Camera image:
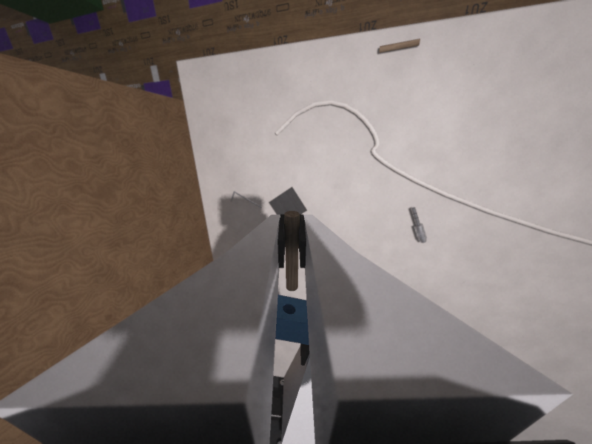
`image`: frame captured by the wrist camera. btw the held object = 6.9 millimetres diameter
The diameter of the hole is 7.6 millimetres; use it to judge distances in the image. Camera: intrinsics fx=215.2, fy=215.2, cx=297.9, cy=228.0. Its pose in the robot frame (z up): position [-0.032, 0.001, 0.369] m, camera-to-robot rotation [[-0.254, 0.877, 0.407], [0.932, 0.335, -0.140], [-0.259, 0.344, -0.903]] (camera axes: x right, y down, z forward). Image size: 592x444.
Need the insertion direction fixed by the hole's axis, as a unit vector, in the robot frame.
[1.00, 0.00, 0.03]
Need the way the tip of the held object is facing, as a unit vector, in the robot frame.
[0.97, 0.21, -0.15]
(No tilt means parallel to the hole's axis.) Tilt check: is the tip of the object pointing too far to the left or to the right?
right
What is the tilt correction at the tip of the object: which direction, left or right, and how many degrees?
Left, 12.8°
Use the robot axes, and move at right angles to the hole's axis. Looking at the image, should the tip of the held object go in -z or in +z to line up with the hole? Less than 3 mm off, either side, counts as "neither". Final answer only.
neither
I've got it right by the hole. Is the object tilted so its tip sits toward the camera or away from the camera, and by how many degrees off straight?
Tip away from the camera, 9.6°
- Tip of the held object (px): (292, 286)
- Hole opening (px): (289, 308)
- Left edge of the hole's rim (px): (283, 306)
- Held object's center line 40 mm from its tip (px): (291, 225)
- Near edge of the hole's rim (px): (287, 313)
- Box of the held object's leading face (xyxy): [286, 282, 298, 291]
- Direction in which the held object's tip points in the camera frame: [-0.01, 0.87, 0.50]
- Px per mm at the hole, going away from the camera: 1.2
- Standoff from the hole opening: 15.7 mm
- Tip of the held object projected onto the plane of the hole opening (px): (285, 307)
